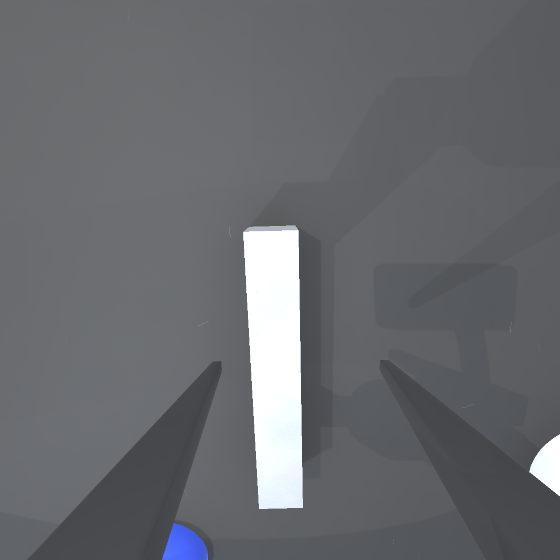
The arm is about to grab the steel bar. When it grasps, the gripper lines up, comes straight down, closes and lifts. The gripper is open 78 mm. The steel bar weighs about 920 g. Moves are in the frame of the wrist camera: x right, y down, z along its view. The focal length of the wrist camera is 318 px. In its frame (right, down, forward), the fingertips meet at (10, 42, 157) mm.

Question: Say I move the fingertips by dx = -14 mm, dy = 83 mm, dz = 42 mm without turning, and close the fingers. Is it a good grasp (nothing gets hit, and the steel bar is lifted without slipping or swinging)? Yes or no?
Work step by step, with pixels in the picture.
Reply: Open fingertips: (212, 481) and (337, 480)
Their height above the table: 12 mm
Way in: clear.
The fingers overlap it by 18 mm from their tips.
Width at the pads: 24 mm
Once gripped, the pads press on it head-on.
Weight: about 920 g
Center of mass: (276, 370), 78 mm horizontally from the middle of where it's gripped
That's more twist than the pads can resist.
Answer: No
